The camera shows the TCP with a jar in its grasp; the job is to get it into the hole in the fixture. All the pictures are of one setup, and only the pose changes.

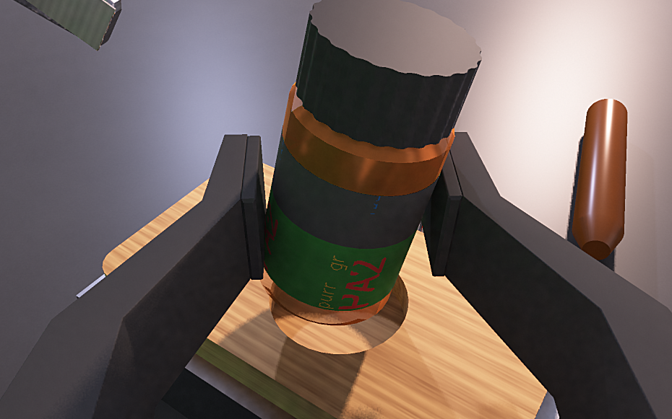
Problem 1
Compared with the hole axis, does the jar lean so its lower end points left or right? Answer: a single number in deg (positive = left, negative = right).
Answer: 11

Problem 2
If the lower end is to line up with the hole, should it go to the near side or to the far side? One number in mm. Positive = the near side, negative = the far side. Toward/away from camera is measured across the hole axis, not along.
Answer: -0.8

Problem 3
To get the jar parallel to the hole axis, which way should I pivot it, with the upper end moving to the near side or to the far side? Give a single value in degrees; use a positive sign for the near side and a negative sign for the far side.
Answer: 1

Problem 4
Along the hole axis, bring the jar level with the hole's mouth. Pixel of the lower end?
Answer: (323, 298)

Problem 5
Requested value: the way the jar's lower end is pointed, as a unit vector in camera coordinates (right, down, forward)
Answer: [-0.20, 0.75, 0.63]

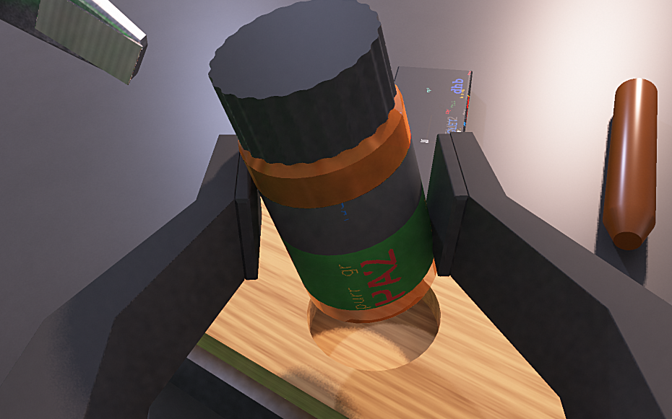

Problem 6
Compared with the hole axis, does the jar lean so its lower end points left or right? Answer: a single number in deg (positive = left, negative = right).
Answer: -11

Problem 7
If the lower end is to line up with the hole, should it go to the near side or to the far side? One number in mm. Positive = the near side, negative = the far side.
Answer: 0.1

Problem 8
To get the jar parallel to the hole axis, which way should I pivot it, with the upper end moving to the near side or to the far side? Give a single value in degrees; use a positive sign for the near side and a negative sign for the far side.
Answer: -1

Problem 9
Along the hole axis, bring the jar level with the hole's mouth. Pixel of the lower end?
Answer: (373, 311)

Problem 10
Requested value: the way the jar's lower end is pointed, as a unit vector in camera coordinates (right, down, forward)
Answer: [0.27, 0.69, 0.67]

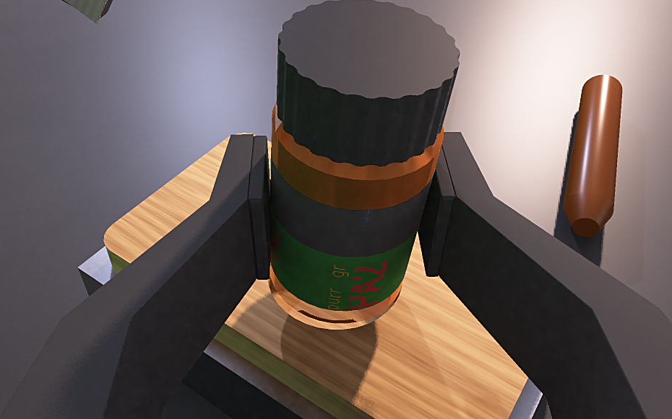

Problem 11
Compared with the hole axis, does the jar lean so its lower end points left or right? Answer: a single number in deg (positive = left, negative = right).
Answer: 3

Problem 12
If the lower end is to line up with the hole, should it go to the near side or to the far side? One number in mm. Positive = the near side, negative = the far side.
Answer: -3.7

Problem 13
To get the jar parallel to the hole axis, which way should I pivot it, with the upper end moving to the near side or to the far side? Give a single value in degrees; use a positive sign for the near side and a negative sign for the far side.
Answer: -2

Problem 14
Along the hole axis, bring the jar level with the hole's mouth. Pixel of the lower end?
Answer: (334, 286)

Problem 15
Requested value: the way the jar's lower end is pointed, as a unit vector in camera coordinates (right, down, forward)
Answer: [-0.08, 0.69, 0.72]

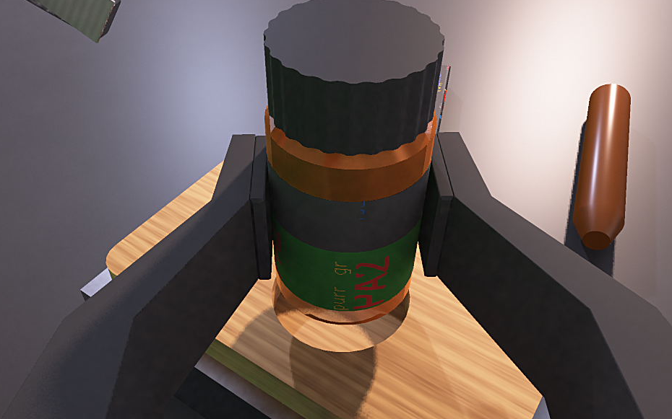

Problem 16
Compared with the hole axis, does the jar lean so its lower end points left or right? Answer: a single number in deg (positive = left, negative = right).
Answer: 0

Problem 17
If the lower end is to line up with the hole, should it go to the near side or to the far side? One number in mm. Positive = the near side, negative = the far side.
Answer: -0.4

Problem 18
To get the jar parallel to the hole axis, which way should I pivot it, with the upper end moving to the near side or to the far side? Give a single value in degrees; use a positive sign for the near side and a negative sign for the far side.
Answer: 0

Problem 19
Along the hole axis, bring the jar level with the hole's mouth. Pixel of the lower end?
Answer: (342, 294)

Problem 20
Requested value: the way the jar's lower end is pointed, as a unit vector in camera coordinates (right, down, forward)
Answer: [-0.01, 0.73, 0.69]

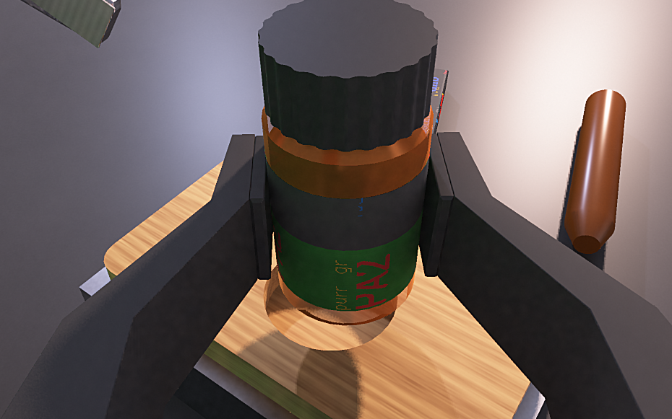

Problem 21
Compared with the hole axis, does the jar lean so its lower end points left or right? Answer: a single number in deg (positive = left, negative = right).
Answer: -2

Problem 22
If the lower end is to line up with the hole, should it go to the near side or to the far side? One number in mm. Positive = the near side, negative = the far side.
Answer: -2.9

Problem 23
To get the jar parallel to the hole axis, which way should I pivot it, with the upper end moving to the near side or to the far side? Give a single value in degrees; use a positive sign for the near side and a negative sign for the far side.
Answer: 1

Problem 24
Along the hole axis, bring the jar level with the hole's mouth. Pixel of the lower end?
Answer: (344, 304)

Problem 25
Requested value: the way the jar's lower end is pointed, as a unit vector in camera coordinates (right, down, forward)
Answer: [0.02, 0.74, 0.67]

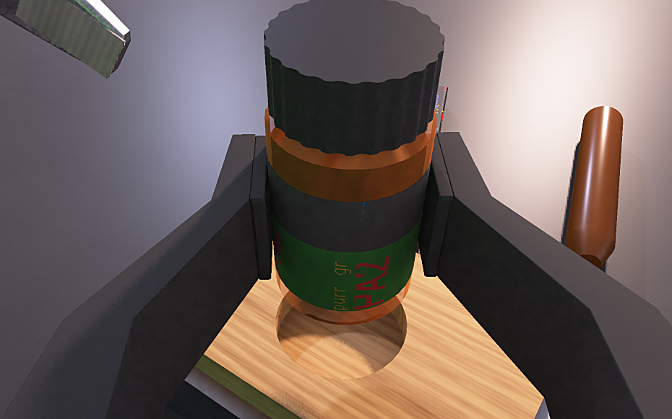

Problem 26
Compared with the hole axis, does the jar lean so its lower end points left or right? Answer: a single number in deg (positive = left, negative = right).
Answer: 0

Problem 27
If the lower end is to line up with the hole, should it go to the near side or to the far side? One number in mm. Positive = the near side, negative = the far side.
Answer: 0.0

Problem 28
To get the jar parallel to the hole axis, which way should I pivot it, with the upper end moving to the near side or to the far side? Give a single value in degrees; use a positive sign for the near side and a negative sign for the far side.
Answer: 0

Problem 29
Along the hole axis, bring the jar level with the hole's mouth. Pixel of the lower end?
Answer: (341, 320)

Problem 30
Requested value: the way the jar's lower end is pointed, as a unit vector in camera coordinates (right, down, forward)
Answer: [-0.01, 0.73, 0.69]
